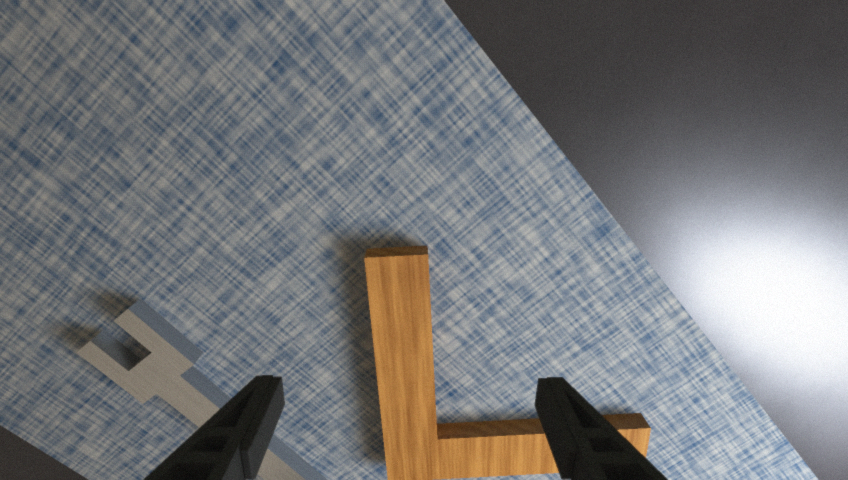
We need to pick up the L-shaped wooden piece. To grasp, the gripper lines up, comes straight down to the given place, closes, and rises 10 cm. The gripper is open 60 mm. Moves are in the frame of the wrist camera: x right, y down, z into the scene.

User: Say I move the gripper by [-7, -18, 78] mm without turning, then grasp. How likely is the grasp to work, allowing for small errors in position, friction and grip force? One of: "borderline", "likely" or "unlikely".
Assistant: borderline

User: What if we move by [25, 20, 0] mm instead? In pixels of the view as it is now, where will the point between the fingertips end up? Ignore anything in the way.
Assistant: [517, 474]

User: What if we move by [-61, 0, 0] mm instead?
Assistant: [154, 390]

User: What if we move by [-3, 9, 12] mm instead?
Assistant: [399, 410]

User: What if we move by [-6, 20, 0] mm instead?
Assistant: [384, 472]

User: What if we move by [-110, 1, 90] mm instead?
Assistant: [170, 322]

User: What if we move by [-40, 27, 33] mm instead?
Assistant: [285, 439]

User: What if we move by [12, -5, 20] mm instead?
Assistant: [456, 349]

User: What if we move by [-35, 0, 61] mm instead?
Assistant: [324, 334]
